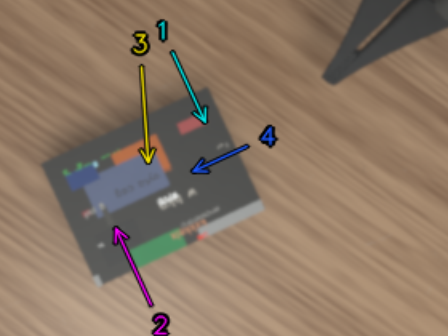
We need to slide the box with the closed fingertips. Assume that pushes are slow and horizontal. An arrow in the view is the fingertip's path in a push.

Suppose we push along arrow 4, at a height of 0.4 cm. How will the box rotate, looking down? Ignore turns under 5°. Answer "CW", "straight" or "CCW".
straight
